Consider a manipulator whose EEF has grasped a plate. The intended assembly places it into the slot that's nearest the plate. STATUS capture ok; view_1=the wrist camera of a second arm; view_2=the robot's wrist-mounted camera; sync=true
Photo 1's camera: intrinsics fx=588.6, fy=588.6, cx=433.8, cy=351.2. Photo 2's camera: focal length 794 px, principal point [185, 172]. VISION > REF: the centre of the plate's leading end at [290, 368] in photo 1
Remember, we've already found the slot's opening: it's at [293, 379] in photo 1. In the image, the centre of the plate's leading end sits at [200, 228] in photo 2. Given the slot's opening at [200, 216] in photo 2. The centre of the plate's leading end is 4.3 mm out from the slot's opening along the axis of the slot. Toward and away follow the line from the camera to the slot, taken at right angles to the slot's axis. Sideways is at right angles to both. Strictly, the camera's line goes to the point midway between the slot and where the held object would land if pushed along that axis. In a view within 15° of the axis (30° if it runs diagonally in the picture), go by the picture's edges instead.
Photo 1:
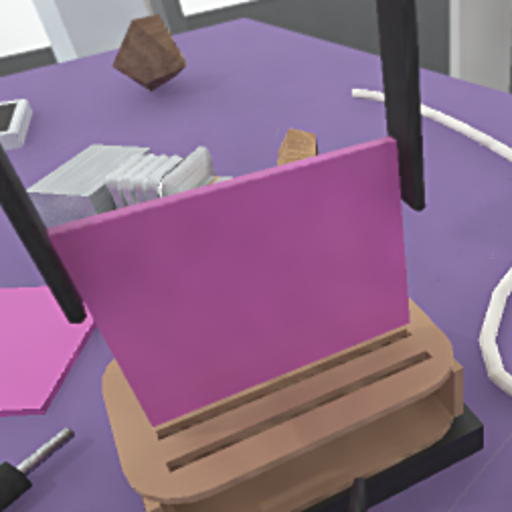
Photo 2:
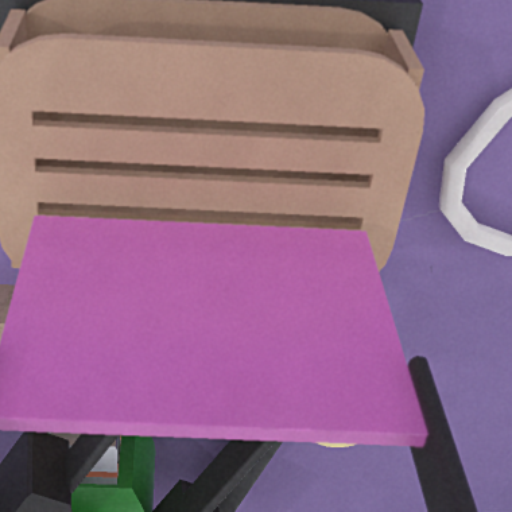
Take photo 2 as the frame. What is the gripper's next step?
It's lined up and straight, so slide it straight in.
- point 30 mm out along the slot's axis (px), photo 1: [268, 287]
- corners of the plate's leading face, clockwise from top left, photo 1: [150, 420], [404, 317], [410, 323], [153, 428]
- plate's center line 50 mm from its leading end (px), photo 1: [241, 190]
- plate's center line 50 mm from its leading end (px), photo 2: [204, 420]
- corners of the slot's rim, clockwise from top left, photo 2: [36, 202], [363, 217], [360, 230], [37, 214]
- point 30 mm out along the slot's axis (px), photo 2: [202, 313]
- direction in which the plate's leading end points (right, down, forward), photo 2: [0.00, -0.55, 0.83]
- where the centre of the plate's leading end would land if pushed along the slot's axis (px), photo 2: [200, 216]
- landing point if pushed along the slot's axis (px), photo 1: [293, 379]
